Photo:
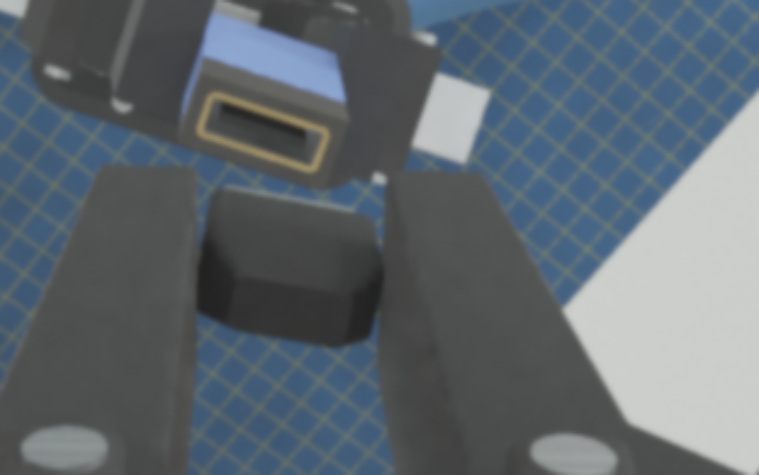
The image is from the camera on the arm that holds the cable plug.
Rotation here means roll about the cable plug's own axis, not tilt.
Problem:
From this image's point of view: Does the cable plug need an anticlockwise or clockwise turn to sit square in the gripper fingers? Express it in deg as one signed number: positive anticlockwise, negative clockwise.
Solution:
10

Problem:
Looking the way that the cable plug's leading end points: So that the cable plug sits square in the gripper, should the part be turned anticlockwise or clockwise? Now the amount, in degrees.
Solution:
10° anticlockwise

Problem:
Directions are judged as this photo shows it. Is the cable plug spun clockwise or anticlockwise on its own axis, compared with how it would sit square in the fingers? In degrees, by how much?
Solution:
10° clockwise
